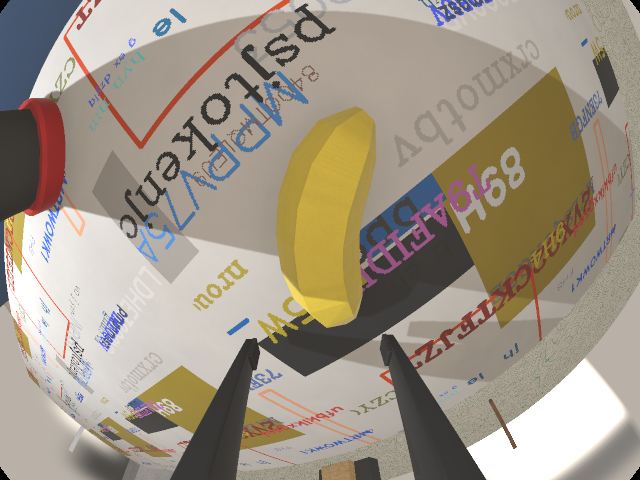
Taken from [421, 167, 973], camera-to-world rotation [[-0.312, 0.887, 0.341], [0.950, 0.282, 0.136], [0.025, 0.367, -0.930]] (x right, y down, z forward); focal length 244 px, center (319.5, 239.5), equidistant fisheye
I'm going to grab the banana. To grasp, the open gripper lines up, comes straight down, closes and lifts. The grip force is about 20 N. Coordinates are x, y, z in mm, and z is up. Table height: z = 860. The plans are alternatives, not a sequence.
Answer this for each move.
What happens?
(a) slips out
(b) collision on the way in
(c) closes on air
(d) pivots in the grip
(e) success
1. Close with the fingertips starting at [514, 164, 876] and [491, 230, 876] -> a
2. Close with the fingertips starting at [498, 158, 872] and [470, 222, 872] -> e
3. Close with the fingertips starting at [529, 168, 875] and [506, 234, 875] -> c
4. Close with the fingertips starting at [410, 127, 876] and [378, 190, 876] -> c
